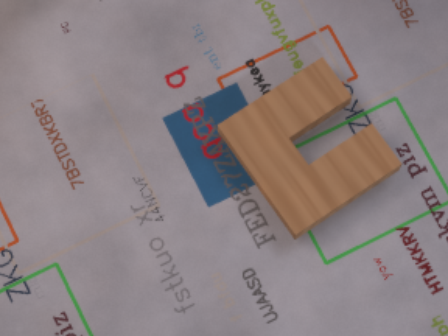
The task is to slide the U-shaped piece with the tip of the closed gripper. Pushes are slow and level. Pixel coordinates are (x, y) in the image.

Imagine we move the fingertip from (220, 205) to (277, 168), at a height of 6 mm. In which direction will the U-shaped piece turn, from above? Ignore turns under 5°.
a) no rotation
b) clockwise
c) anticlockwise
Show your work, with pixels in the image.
In the image, it goes mostly right.
The center of mass is at (305, 150).
The push's line passes through the center of mass.
Pushing right, through the center of mass, slides it with almost no turn.
Answer: a
